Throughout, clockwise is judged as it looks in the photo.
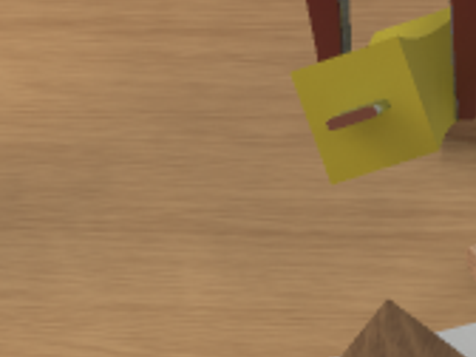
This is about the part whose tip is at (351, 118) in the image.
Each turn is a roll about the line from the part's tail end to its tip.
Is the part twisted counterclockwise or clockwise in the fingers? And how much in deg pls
18 degrees counterclockwise
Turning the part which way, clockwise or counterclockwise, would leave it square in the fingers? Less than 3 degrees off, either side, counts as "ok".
clockwise
